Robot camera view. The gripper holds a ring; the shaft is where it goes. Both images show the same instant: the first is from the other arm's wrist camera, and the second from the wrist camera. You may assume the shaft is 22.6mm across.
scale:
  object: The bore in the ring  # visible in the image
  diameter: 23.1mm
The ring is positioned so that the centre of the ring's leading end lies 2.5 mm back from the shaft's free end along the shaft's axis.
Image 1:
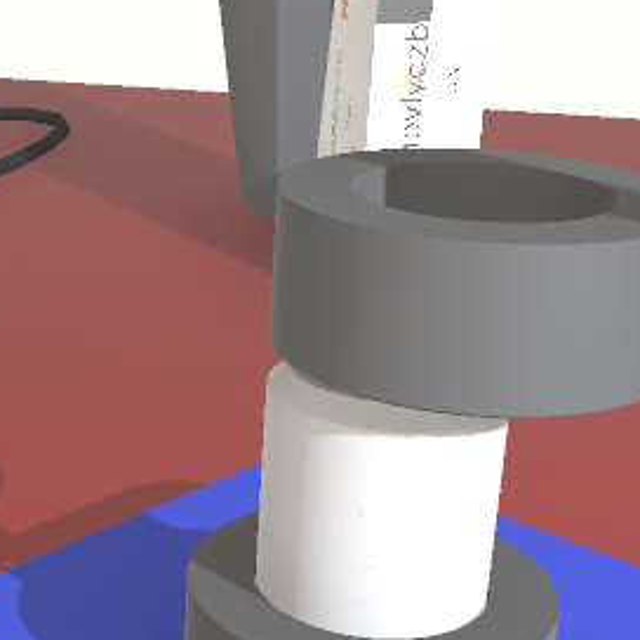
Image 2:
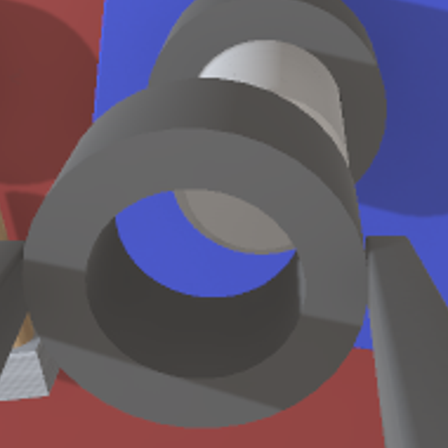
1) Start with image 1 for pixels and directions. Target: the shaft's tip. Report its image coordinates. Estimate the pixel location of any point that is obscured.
[388, 366]

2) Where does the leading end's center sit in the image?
[466, 346]

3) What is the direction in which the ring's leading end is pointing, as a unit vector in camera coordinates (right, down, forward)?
[-0.01, 0.93, 0.38]

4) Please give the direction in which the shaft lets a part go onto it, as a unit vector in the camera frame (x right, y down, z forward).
[-0.01, 0.93, 0.38]

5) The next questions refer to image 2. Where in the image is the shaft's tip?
[259, 183]

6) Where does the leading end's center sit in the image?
[209, 216]

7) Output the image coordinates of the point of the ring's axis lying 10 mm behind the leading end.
[200, 262]

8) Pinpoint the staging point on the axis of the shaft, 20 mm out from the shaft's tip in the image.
[250, 278]

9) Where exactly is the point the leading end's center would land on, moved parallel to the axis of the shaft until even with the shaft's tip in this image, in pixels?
[211, 206]

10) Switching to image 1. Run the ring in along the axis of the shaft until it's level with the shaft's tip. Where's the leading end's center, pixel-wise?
[463, 371]

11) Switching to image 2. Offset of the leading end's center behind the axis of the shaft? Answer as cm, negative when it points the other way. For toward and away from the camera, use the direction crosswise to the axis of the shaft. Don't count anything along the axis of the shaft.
0.4

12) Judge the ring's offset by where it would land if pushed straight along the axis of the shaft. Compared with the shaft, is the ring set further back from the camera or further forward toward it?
Further back

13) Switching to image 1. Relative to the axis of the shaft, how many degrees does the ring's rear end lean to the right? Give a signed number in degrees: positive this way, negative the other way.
0
